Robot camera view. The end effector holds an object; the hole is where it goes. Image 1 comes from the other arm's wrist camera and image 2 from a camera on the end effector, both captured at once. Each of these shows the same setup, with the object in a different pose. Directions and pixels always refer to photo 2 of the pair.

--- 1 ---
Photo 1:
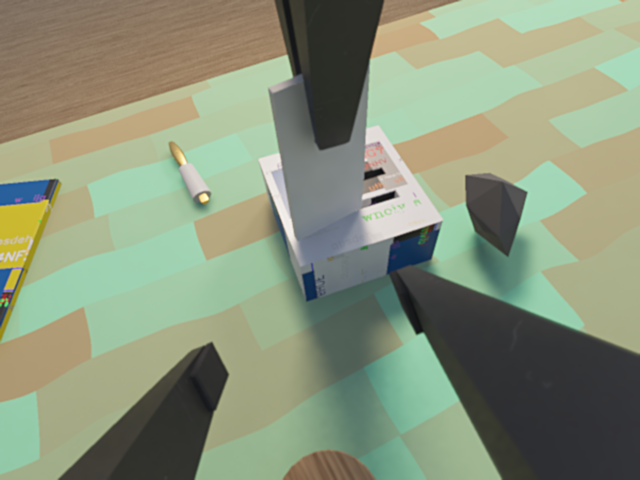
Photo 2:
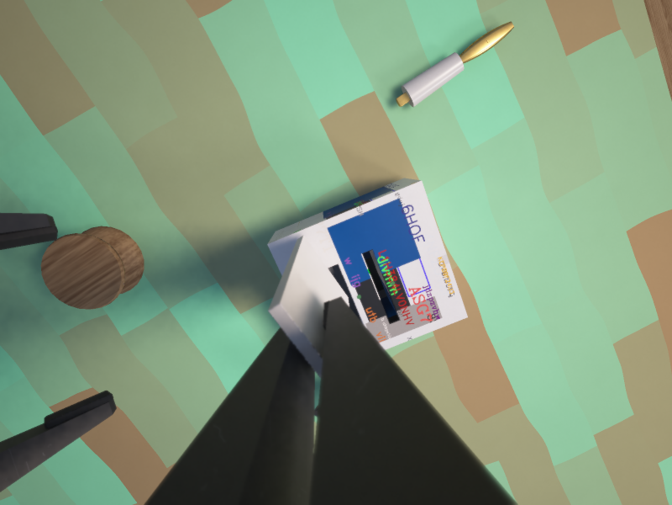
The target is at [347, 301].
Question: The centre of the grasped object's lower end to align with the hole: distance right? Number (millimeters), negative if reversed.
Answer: 9.0

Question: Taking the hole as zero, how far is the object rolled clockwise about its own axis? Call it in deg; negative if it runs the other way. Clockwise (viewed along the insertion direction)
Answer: -12

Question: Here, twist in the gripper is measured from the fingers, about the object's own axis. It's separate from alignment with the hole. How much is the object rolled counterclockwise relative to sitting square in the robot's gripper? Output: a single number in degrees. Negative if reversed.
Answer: 12

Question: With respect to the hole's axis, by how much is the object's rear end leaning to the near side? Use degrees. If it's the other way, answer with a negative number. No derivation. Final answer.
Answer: 0

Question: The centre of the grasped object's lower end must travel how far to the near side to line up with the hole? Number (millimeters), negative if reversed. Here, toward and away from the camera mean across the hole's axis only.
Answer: -17.8
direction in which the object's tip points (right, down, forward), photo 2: [-0.02, -0.25, 0.97]

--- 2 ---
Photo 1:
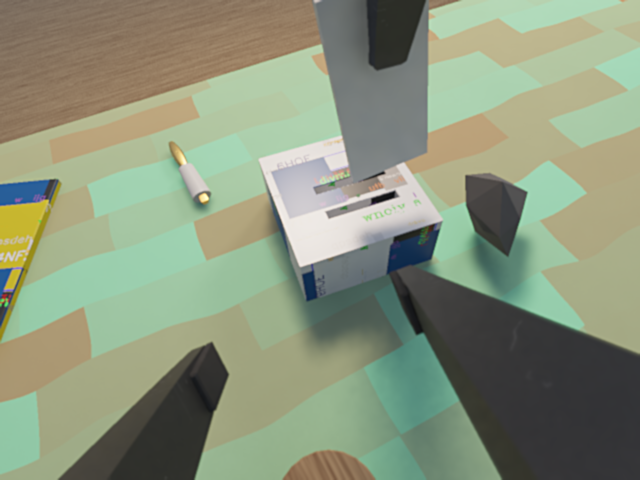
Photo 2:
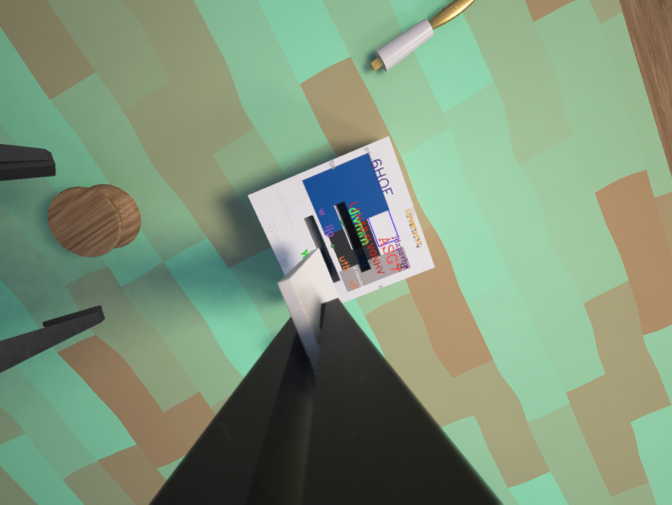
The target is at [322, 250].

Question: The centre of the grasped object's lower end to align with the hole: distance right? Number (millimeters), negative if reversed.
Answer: -4.3

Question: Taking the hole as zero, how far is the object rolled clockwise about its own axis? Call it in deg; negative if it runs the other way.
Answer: 0

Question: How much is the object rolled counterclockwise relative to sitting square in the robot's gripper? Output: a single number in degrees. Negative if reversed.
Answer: 0

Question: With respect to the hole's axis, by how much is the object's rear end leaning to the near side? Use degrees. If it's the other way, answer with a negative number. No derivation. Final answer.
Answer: 8

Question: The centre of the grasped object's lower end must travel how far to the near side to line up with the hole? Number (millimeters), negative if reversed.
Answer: 11.2
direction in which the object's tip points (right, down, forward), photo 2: [0.04, -0.10, 0.99]

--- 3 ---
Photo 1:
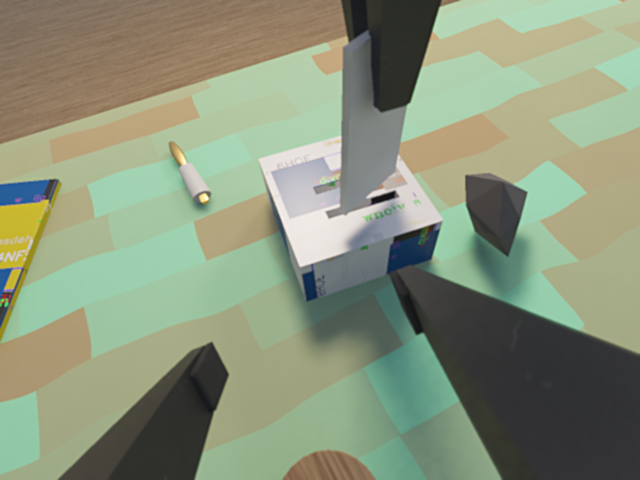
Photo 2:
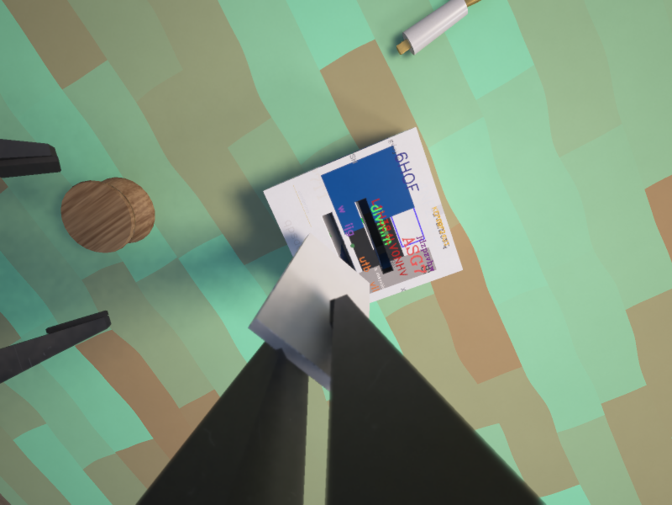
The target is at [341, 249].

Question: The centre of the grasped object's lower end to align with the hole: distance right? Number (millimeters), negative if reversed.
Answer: 1.2

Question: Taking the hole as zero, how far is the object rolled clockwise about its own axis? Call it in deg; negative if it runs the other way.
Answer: -27

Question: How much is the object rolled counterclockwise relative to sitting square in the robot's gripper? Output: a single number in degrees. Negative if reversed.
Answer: 27

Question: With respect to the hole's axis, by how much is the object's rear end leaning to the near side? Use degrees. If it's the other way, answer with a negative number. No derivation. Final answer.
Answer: -2

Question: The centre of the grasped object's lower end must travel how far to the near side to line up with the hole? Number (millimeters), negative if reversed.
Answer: 2.4
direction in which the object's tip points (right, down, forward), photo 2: [0.09, -0.31, 0.95]

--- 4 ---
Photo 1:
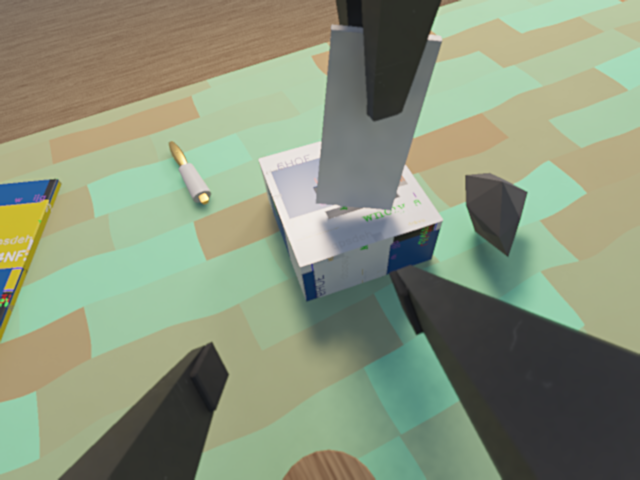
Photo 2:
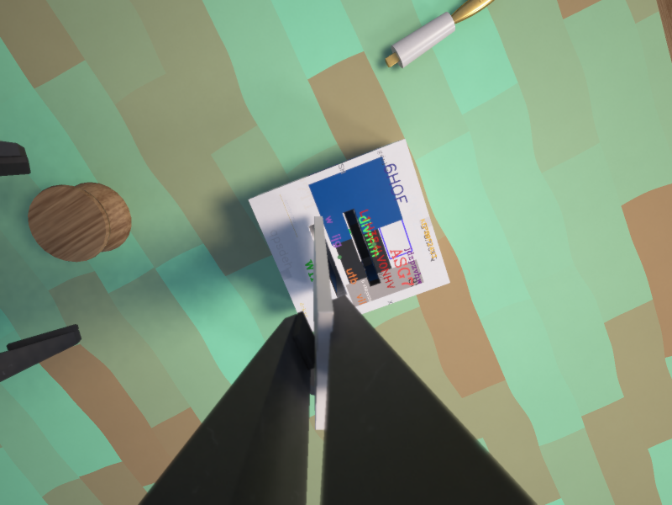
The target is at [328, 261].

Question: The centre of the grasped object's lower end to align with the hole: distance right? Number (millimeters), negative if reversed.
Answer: 4.8

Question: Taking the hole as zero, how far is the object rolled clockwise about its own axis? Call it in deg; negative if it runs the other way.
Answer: 23

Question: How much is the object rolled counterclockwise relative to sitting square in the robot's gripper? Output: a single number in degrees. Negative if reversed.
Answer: -24

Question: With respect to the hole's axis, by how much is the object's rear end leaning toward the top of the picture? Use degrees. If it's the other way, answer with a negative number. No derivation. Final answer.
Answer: -7

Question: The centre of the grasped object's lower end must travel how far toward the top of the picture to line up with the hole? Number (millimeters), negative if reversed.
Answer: -4.7
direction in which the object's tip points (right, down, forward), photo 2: [-0.07, -0.37, 0.93]

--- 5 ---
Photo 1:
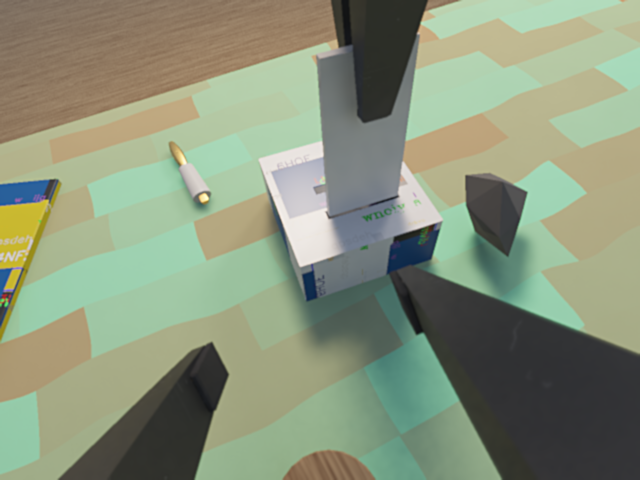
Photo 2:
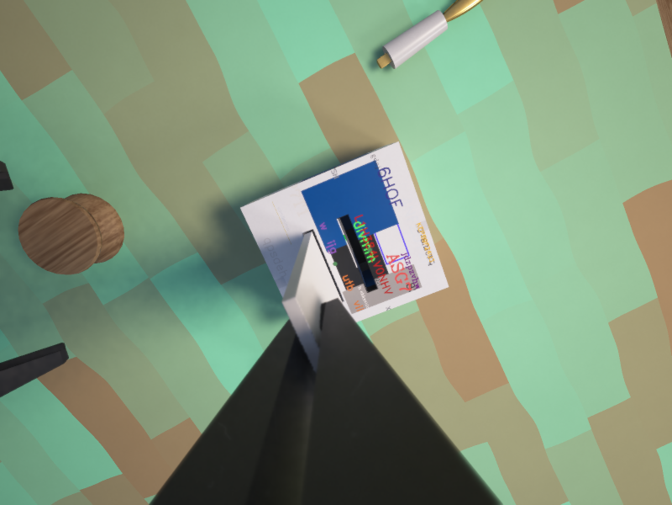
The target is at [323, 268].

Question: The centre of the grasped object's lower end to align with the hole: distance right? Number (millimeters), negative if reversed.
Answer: 0.0

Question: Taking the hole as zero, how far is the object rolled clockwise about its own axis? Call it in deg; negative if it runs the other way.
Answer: 0

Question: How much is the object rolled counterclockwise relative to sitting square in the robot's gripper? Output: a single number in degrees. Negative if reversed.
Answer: 0

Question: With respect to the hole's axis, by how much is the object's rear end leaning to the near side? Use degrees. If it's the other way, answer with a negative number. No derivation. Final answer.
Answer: 0

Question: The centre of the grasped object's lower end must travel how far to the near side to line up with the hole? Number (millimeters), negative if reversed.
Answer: 0.0
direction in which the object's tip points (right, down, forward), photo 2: [-0.02, -0.25, 0.97]

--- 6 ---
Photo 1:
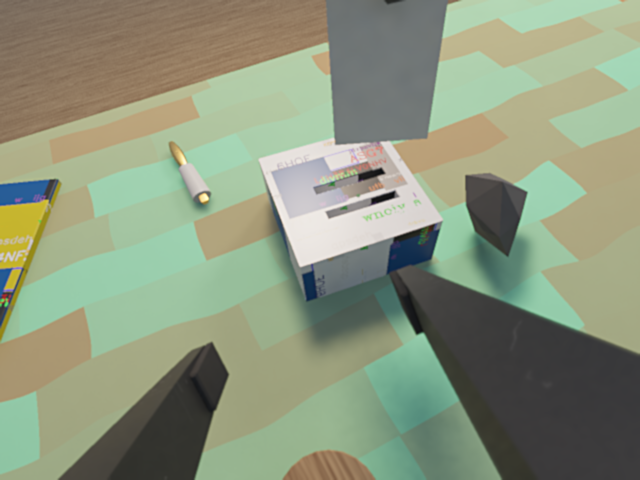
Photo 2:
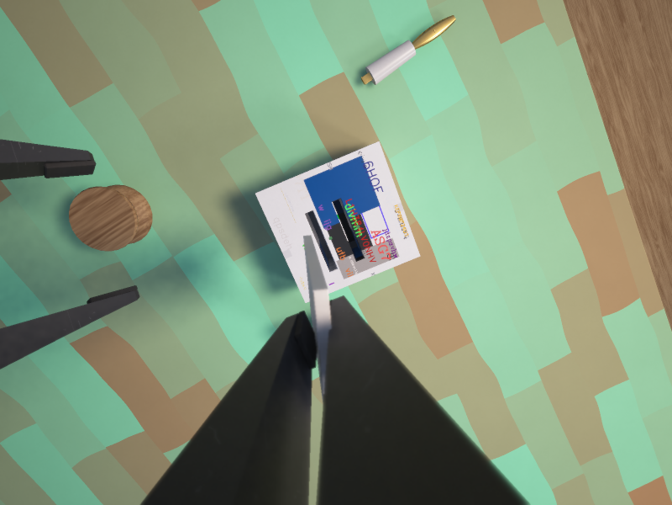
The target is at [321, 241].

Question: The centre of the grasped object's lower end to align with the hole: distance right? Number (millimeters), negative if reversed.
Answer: 6.0

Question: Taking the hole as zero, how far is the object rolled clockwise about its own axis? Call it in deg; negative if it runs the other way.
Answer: 18

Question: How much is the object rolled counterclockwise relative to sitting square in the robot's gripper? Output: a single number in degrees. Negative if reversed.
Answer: -18

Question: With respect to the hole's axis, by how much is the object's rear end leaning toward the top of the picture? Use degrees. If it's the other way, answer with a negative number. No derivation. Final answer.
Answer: 1

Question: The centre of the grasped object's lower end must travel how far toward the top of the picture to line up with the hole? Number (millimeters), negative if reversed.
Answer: 5.7
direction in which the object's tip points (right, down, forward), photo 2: [-0.12, -0.21, 0.97]
